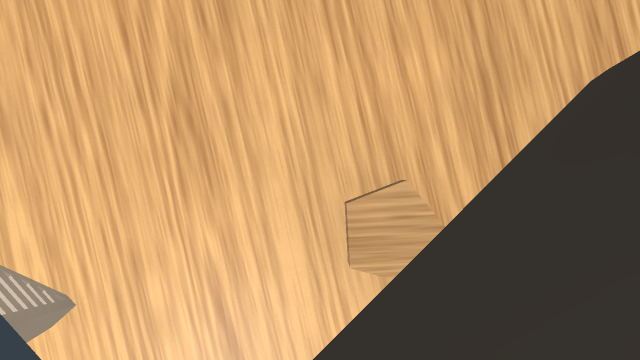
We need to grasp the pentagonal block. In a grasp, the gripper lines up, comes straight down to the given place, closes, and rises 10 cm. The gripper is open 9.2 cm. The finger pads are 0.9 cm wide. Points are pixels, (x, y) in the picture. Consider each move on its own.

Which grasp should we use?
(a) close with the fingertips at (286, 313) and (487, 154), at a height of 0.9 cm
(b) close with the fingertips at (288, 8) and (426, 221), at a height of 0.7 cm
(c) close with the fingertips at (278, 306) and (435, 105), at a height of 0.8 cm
(a)

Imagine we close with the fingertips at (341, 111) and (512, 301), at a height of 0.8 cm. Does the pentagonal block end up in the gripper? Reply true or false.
true

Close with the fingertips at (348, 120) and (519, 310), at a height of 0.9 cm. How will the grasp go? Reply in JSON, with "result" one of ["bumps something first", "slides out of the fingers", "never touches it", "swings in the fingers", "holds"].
{"result": "holds"}

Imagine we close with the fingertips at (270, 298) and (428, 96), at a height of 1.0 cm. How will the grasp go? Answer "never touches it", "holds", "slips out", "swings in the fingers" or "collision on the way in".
slips out

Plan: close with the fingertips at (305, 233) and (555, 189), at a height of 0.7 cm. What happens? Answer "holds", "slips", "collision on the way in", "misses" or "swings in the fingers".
holds

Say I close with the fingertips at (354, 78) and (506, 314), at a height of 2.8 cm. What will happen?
The fingers miss it, and close on air.

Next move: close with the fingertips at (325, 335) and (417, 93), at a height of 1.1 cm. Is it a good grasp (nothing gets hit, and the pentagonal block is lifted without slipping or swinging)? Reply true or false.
true

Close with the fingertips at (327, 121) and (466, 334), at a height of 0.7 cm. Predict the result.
It's held firmly, and lifts cleanly.
